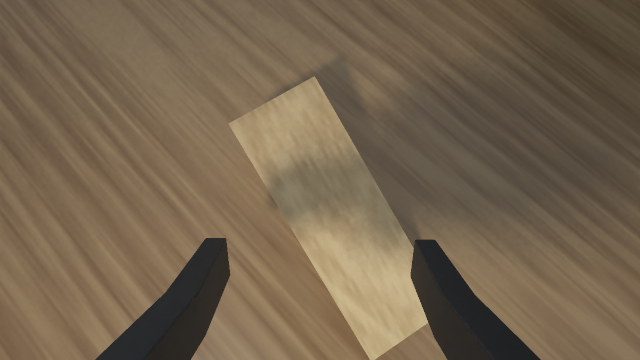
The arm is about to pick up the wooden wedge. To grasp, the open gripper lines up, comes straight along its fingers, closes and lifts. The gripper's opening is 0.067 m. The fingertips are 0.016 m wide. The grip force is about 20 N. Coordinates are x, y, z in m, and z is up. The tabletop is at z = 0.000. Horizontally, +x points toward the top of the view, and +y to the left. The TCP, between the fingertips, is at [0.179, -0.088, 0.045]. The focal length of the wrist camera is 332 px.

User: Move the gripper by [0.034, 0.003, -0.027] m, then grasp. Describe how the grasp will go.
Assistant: A finger hits the wooden wedge on the way in.

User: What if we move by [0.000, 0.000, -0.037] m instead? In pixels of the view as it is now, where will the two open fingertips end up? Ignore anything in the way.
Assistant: [249, 257] and [391, 259]

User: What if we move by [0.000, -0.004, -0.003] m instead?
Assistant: [242, 257] and [421, 258]
